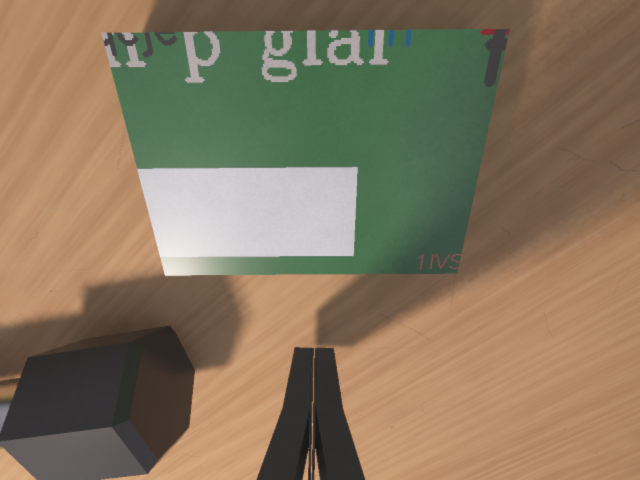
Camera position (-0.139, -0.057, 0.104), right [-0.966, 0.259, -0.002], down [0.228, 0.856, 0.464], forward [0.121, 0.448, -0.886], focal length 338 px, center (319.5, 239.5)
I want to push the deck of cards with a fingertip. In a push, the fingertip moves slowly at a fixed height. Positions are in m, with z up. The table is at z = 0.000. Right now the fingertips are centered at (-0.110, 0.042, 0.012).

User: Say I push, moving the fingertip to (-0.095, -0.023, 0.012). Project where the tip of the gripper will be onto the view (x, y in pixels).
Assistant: (209, 227)

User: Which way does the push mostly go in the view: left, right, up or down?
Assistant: up

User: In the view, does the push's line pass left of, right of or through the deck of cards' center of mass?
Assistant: Left of it

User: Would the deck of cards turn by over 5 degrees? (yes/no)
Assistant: yes
